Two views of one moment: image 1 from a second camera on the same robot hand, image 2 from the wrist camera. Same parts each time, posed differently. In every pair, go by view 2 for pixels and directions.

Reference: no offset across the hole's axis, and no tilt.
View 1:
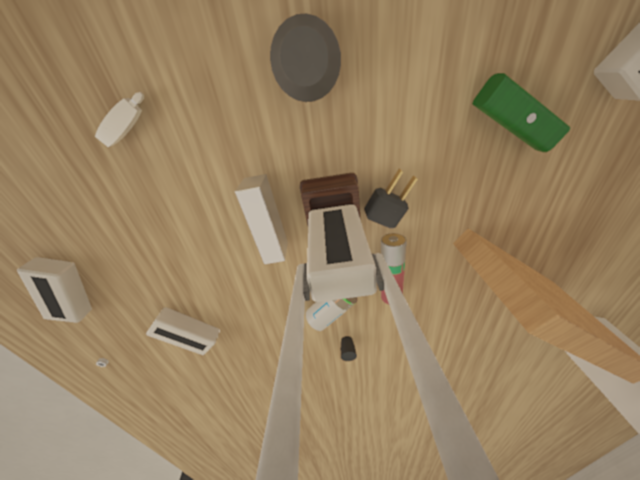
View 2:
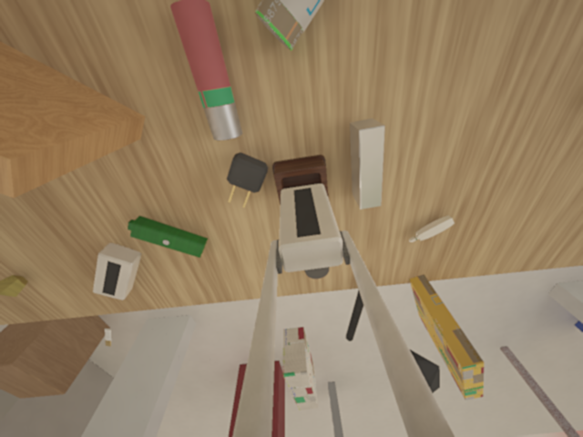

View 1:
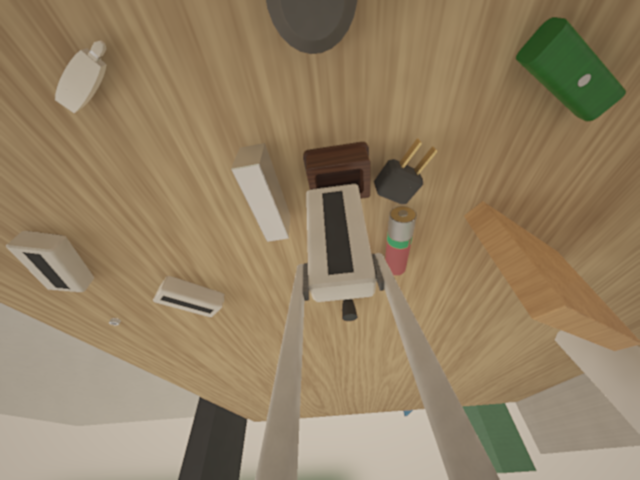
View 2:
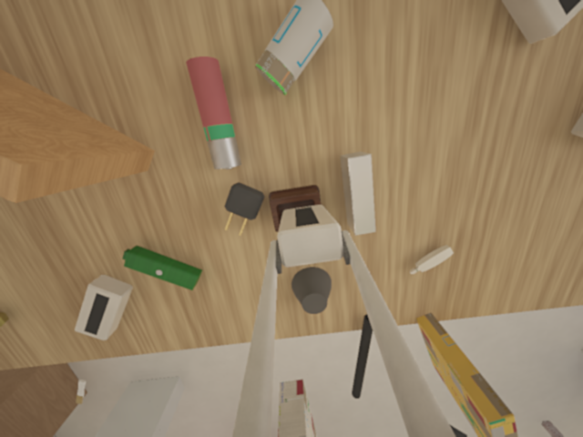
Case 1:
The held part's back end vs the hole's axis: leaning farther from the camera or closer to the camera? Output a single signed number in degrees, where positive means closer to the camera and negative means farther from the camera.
8
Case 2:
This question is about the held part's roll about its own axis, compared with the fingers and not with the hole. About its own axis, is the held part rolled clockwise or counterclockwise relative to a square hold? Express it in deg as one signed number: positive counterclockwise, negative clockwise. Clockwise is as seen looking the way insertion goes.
0
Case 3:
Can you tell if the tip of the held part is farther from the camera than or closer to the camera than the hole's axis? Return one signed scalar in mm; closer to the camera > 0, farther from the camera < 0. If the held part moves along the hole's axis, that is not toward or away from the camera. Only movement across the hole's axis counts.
-1

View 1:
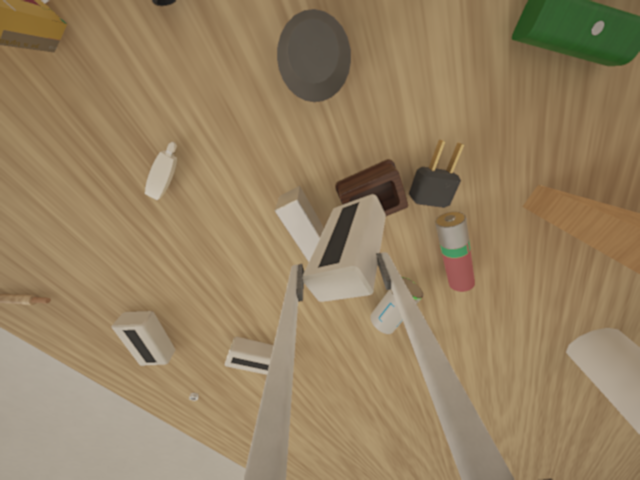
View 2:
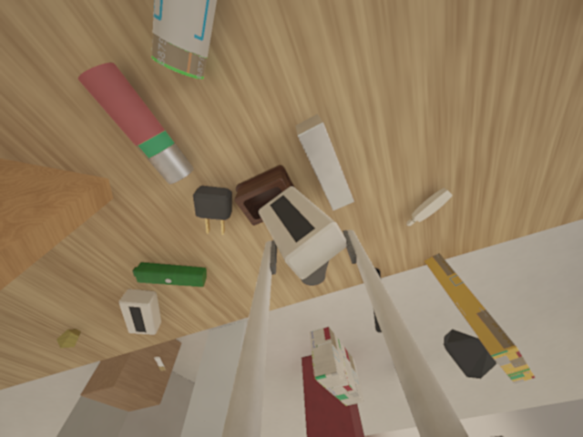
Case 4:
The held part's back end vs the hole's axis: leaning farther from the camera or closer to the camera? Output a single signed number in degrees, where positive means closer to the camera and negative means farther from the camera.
11
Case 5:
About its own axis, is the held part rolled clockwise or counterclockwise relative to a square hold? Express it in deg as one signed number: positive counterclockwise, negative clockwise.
23
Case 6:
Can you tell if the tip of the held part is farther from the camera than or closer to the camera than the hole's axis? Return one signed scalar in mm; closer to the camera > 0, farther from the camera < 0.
4

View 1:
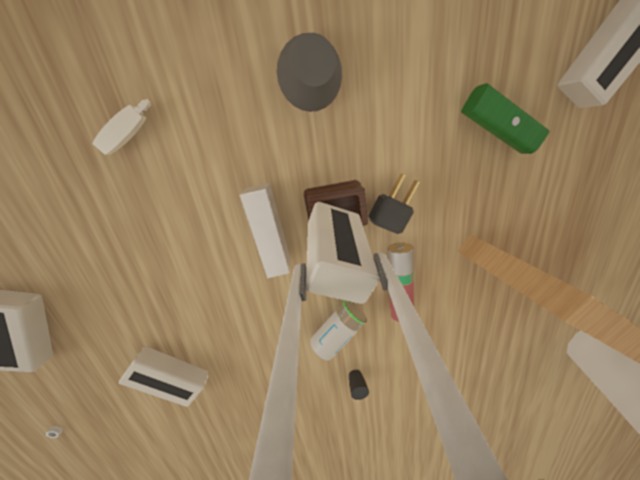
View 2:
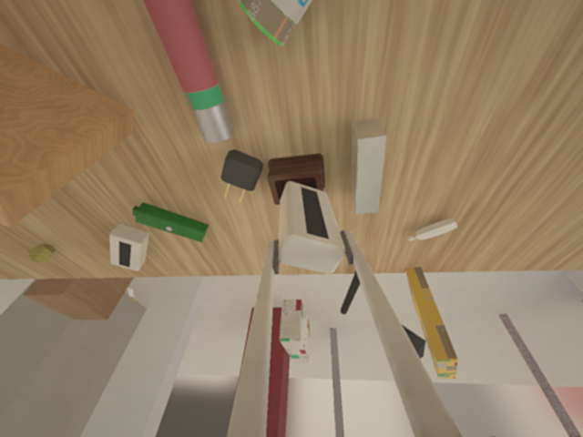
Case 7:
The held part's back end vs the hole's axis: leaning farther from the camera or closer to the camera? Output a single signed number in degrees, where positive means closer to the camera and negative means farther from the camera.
12
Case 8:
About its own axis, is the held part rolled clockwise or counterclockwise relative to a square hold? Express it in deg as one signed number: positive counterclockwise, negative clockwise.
-28
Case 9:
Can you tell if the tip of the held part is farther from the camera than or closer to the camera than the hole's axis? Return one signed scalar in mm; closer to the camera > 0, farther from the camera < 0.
2

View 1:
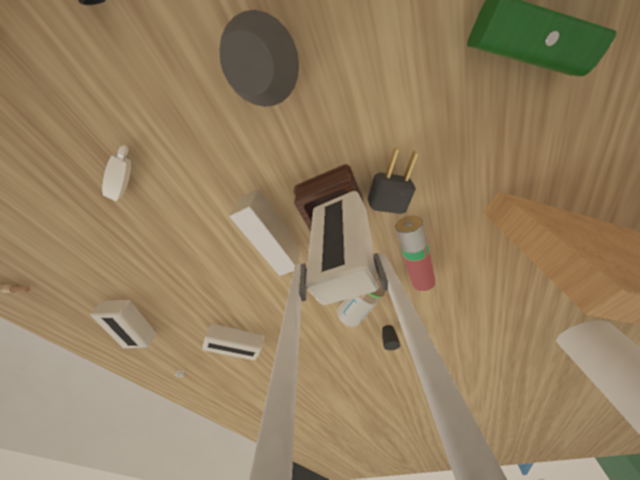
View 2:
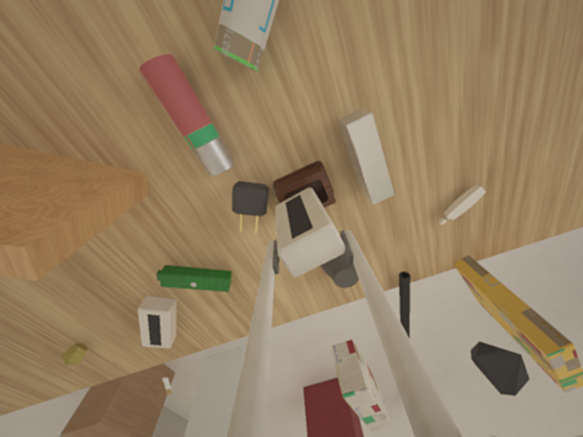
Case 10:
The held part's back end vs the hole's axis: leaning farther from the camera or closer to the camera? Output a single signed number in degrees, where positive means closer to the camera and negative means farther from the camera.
4
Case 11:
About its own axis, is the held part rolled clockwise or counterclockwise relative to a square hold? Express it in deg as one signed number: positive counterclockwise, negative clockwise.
20
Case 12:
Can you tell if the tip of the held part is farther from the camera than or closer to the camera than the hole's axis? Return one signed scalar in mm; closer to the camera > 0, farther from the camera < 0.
-2
